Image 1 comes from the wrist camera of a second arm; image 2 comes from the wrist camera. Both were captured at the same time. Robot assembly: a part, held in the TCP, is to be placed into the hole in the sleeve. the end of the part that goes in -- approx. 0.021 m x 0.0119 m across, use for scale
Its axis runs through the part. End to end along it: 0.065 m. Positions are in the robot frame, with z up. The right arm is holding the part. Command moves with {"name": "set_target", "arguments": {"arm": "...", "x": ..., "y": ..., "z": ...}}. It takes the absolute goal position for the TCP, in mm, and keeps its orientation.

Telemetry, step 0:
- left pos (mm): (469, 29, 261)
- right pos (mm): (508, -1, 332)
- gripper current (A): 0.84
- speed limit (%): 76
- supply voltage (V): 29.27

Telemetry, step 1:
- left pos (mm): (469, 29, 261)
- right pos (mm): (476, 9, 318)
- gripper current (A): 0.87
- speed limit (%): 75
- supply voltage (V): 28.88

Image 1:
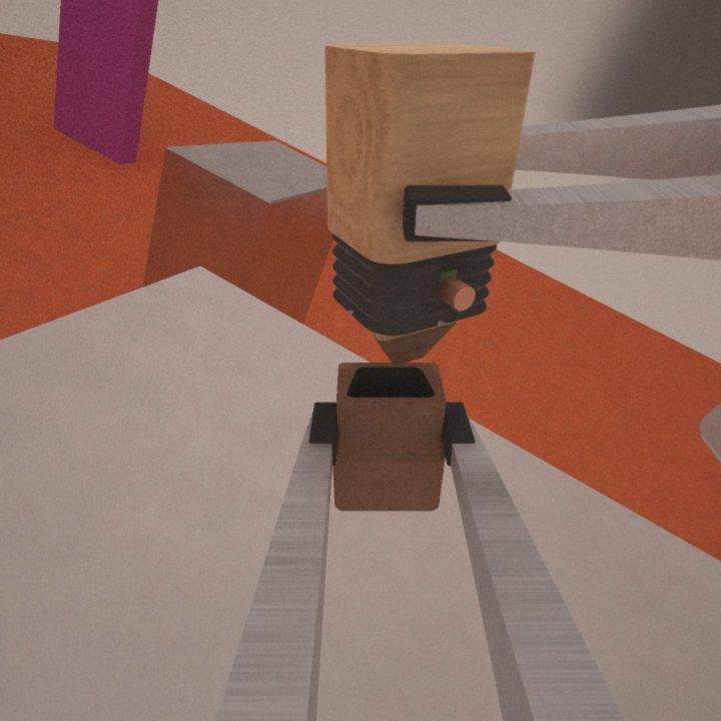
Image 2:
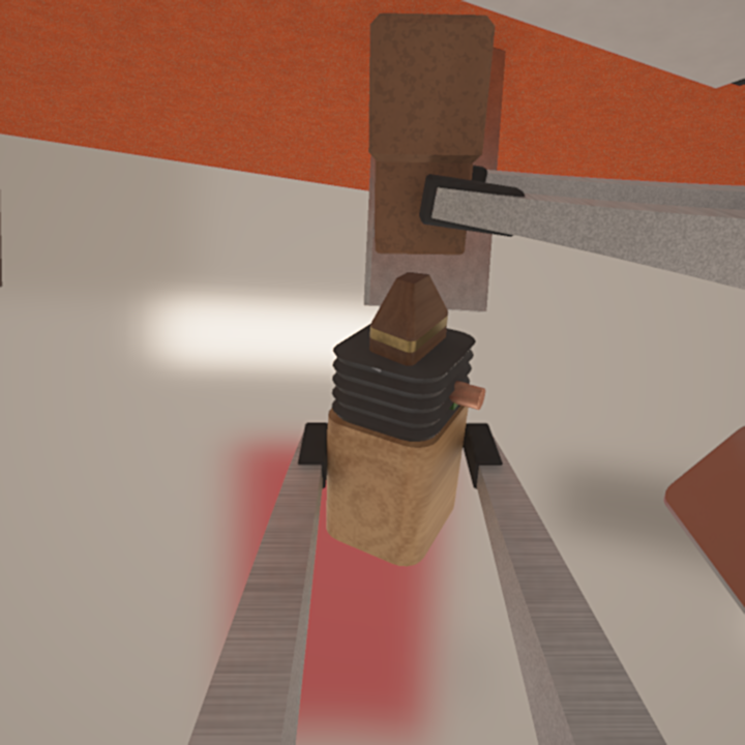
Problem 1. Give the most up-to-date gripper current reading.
0.87 A
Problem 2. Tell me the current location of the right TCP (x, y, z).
(476, 9, 318)
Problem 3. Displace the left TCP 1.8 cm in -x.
{"name": "set_target", "arguments": {"arm": "left", "x": 451, "y": 29, "z": 261}}
